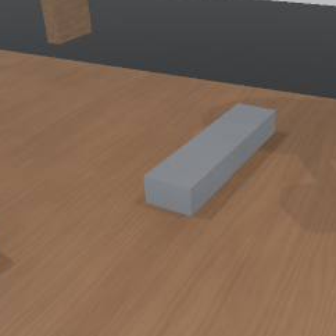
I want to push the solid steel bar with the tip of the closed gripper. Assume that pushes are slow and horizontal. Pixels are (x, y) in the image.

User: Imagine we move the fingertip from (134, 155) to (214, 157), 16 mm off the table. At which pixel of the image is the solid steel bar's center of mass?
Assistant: (218, 151)

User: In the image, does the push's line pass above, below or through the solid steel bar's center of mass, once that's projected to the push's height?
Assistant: Below it

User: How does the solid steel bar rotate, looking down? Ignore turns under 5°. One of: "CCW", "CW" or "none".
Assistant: CCW
